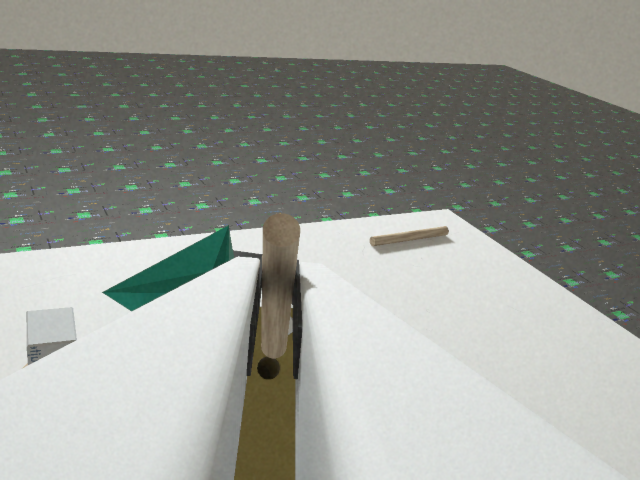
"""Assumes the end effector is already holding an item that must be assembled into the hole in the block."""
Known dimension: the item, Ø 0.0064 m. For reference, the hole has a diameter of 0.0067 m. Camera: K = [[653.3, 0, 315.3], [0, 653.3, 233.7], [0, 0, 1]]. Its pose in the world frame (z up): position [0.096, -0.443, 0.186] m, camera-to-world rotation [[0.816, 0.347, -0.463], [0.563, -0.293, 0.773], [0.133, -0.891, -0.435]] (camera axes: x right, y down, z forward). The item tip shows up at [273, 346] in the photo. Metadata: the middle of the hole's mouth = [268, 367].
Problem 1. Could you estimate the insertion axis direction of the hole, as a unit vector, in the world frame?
[-0.48, 0.54, -0.69]
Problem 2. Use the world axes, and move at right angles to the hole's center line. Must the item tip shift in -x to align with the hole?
no
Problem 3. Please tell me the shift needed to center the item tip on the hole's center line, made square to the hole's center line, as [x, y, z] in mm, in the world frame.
[2.6, -0.2, -2.0]
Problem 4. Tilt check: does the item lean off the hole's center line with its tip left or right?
right
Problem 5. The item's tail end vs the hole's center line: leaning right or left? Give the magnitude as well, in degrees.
left, 5.6°
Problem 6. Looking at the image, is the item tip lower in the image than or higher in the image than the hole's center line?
higher
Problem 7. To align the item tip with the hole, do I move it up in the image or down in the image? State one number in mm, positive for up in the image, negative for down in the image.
-2.7
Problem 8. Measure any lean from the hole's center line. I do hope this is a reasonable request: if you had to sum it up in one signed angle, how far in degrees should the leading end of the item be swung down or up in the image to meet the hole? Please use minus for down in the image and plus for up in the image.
+10.6°
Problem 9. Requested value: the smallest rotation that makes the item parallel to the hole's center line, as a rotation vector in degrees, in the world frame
[5, 10, 4]
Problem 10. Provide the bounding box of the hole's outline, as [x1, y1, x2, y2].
[257, 356, 280, 379]
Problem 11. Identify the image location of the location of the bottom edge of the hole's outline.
[268, 379]
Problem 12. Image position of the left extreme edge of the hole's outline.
[257, 367]
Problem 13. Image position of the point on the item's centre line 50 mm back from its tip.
[279, 261]
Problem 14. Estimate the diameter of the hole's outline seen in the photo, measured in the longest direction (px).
23 px
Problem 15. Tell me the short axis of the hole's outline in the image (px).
23 px
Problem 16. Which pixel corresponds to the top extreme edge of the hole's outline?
[269, 356]
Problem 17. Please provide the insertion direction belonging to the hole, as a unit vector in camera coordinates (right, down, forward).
[-0.18, 0.29, 0.94]
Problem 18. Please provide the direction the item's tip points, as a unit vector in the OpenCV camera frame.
[-0.08, 0.47, 0.88]
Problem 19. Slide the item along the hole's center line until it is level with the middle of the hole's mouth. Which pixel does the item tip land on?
[263, 358]
